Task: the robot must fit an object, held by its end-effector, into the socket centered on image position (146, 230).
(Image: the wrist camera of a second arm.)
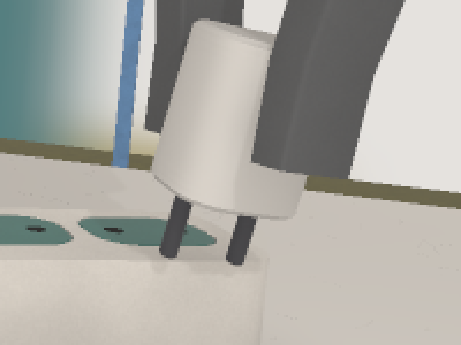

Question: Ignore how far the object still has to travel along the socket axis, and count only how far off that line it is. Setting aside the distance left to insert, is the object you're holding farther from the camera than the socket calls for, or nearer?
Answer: Nearer
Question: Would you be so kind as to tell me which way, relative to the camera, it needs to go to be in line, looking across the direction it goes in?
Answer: Away from the camera
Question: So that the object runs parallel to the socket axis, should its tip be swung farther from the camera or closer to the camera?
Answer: closer
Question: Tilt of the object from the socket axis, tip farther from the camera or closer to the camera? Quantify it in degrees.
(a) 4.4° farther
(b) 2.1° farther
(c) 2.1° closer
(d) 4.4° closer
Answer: a
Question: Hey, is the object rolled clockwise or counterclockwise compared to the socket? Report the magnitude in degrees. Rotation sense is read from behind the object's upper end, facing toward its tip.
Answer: 3.8° counterclockwise
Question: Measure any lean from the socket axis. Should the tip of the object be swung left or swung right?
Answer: It should be swung right.
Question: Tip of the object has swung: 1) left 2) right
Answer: 1
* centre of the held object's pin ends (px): (201, 259)
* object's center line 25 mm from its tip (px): (230, 161)
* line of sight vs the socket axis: 76.4°
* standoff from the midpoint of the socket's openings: 1.5 mm
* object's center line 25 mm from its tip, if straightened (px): (211, 155)
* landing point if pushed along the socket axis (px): (200, 265)
